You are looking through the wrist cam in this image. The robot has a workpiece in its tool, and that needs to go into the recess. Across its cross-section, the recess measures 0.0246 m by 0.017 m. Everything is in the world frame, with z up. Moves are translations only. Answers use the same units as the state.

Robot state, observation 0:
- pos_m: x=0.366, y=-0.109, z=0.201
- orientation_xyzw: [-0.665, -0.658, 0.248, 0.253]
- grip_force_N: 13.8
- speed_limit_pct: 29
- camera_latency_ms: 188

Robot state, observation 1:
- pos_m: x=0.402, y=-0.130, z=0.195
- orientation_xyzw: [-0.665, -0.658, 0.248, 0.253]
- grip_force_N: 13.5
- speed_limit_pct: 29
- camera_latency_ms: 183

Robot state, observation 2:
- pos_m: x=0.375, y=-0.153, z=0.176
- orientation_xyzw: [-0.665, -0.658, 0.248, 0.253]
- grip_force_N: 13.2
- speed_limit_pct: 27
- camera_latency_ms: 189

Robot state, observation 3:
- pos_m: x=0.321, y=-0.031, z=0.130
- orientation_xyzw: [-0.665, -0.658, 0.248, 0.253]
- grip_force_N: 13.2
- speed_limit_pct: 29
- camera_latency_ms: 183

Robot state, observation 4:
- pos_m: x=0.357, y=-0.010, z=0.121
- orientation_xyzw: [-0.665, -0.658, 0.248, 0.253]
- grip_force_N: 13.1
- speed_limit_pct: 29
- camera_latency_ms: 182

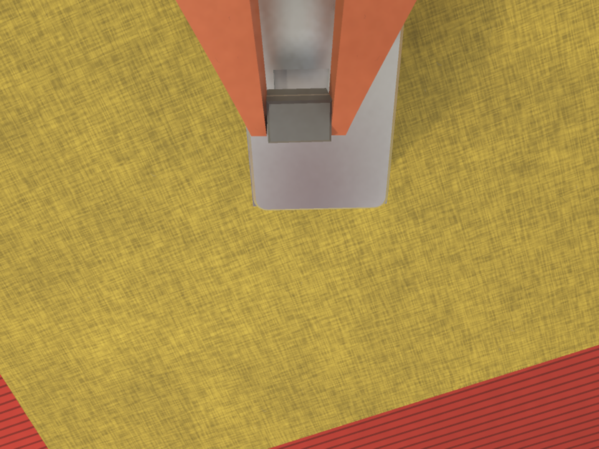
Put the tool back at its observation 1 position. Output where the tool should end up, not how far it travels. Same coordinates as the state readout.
x=0.402, y=-0.130, z=0.195
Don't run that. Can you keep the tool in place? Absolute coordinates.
x=0.357, y=-0.010, z=0.121
